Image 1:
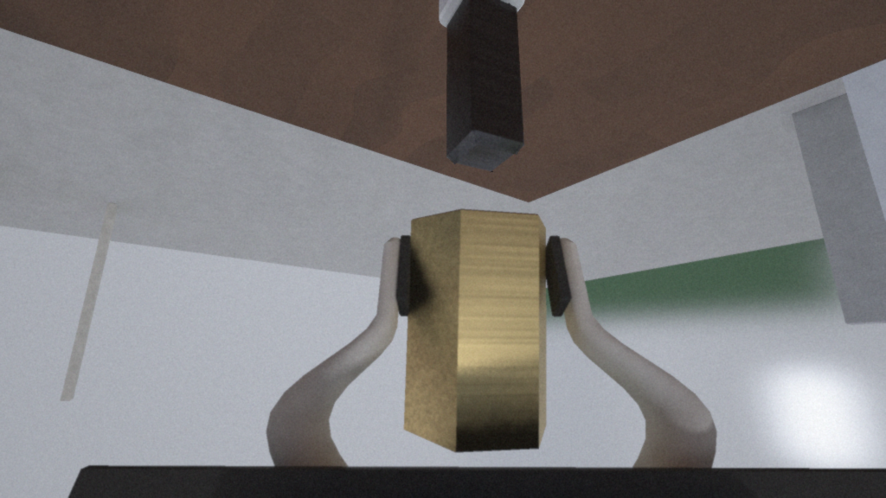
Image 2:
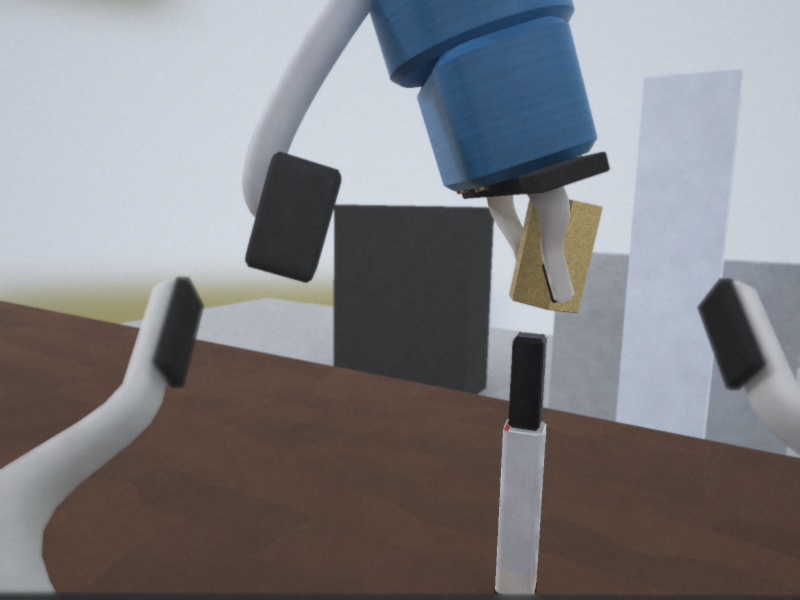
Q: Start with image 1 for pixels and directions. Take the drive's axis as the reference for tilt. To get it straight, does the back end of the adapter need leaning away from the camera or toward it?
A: Toward the camera
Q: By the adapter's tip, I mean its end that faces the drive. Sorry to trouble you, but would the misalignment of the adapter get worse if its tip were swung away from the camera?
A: No
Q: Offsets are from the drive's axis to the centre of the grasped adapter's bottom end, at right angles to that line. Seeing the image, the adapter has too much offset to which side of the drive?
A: The left
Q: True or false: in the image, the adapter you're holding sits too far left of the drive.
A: True
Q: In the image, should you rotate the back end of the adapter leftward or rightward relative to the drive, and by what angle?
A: Rightward, 2°
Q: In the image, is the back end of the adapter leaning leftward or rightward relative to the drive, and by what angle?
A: Leftward, 2°
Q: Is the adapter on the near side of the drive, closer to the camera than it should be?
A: No
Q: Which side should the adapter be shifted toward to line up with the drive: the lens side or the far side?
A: the lens side
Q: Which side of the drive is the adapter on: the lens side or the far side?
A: the far side
